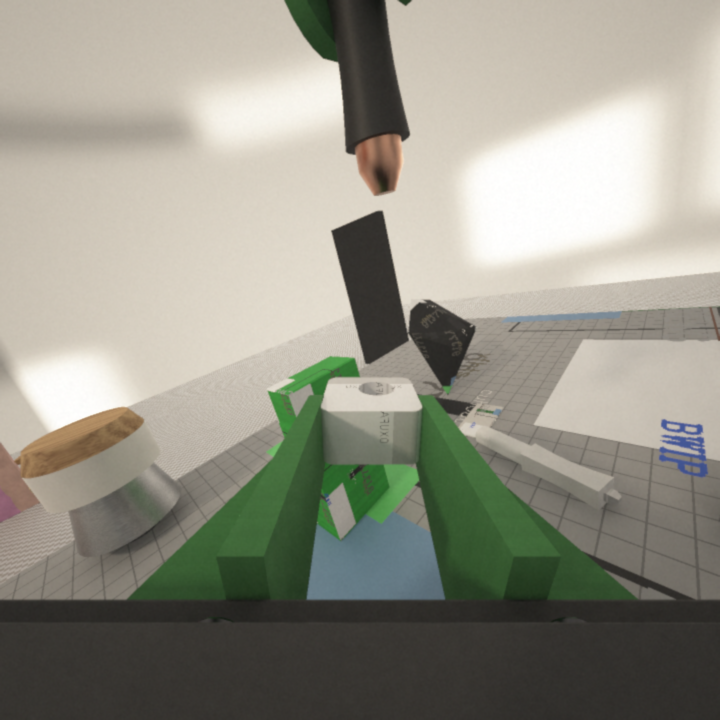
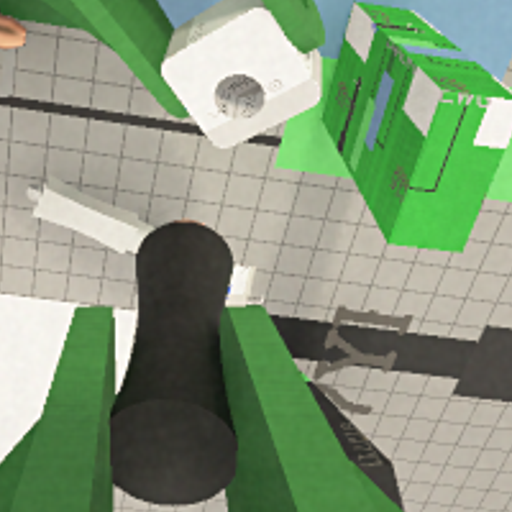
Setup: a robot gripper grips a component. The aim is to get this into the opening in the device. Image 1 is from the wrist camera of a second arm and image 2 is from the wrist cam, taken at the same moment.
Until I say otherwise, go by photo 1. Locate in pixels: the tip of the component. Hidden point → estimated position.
[384, 193]

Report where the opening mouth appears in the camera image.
[376, 388]

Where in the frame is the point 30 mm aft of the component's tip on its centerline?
[359, 22]

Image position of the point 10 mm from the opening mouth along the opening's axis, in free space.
[376, 357]

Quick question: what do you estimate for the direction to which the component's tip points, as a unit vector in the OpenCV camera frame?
[0.20, 0.90, 0.39]

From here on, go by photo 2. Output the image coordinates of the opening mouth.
[239, 97]

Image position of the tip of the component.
[186, 233]

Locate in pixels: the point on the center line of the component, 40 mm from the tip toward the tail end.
[172, 401]

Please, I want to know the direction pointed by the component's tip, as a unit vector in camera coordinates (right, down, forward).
[0.08, -0.47, 0.88]

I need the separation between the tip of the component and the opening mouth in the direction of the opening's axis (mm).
52.1 mm

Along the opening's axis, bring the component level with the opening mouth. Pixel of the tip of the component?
[220, 77]

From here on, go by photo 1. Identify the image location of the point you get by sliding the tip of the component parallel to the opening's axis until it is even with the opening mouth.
[380, 396]

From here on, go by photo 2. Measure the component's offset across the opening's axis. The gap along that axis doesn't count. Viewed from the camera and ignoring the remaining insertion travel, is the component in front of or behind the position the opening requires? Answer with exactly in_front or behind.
in_front

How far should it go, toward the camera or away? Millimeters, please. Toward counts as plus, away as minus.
-3.9 mm

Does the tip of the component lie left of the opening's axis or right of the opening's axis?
Left

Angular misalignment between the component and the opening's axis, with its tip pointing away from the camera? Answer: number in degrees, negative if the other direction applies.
13

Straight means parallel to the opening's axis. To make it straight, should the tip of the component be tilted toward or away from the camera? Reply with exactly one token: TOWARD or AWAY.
TOWARD

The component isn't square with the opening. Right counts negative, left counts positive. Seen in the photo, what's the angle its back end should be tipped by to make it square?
4°

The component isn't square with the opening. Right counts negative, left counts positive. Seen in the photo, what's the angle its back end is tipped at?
-4°

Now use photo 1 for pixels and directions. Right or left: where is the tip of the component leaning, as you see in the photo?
right

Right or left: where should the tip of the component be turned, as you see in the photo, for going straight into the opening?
left
